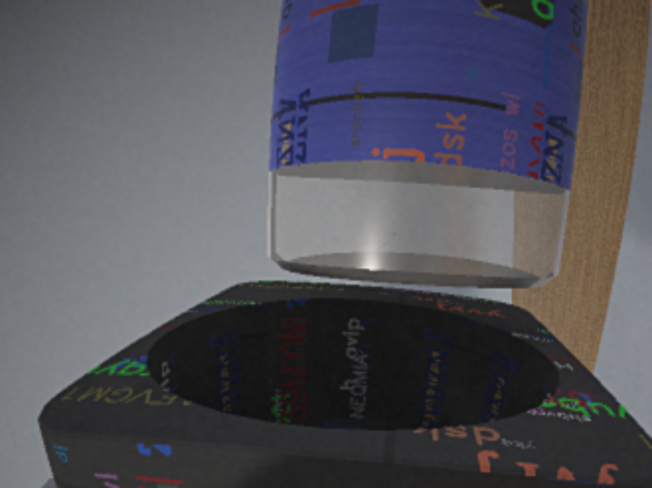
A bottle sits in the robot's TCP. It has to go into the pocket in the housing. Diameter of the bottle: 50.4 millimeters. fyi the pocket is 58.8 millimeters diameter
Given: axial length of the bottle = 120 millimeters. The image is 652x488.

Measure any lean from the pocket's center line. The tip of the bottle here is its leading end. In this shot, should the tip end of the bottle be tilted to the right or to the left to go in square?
It should be tilted to the left.
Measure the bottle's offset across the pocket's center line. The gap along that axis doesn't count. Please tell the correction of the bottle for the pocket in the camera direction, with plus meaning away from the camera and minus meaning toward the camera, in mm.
-19 mm
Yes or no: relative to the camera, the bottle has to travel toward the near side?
Yes
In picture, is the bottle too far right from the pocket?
Yes
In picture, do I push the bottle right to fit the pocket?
No
